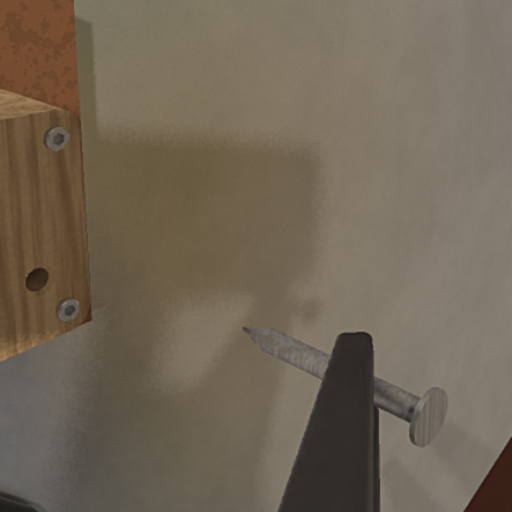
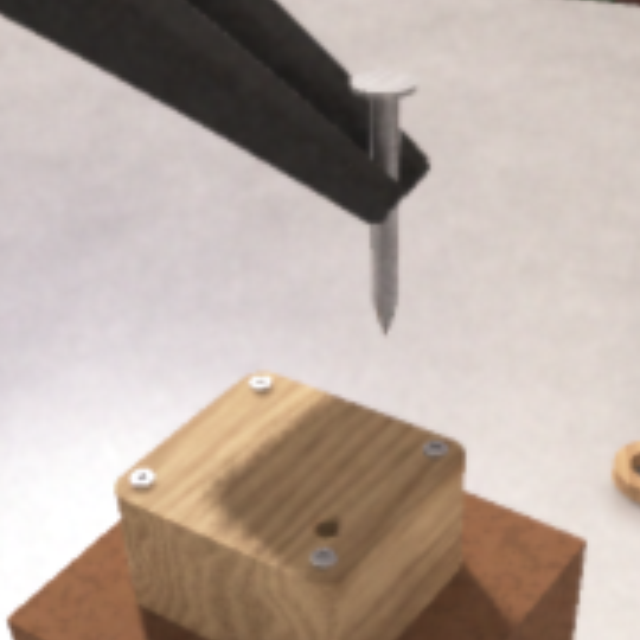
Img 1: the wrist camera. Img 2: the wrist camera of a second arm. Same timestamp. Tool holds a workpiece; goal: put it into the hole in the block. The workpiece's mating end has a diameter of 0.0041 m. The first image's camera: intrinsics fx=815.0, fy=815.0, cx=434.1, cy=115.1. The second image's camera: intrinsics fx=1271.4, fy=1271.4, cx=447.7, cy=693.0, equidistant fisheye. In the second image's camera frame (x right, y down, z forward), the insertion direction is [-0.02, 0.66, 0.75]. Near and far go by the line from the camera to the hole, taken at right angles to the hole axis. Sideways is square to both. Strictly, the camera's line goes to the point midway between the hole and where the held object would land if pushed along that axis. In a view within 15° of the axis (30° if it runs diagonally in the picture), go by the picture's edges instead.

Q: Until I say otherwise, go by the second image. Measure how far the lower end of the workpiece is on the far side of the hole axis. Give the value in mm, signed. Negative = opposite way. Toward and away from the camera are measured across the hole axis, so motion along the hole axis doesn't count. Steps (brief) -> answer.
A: The second image: tip at (385, 334), hole at (327, 525)
The first image: tip at (243, 327), hole at (39, 281)
Let g be the gap along the axis, d the offset away from the second image's camera, and s the offset to the right in the second image
s ≈ 10.5 mm
In the second image it looks 28.6 mm out along the axis: 0.76 g + 0.65 d - 0.02 s = 28.6
In the first image it looks 33.5 mm out along the axis: 0.62 g - 0.78 d + 0.13 s = 33.5
Solving: g = 43.5 mm, d = -6.6 mm
Answer: -6.6

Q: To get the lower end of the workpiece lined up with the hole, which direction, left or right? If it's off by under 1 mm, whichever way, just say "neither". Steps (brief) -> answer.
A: Tip at (385, 334), hole at (327, 525)
Gap along the axis ≈ 43.8 mm
Pushed straight in, it lands at (388, 548)
Its miss has a component of 60.0 px right
Scale that way ≈ 5.71 px/mm
Offset = 60.0 / 5.71 = 10.5 mm
Answer: left

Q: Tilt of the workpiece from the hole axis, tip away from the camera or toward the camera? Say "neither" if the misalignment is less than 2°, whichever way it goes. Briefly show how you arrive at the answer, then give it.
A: Tip at (385, 334)
30 mm back along its center line: (384, 154)
If it were straight, that would be at (384, 154)
The difference has a component of 0.0 px away from the camera
At about 2.89 px/mm, that's 0.0 / 2.89 = 0.0 mm
Its tail end leans asin(0.0 / 30) = 0° that way
Answer: neither

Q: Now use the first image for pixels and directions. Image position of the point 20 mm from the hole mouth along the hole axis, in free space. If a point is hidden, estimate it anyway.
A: (101, 314)

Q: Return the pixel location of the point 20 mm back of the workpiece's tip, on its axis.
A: (327, 368)

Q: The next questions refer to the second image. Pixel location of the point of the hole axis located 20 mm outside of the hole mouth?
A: (322, 435)

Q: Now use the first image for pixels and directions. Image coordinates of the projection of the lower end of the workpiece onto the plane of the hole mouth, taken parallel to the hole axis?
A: (96, 256)
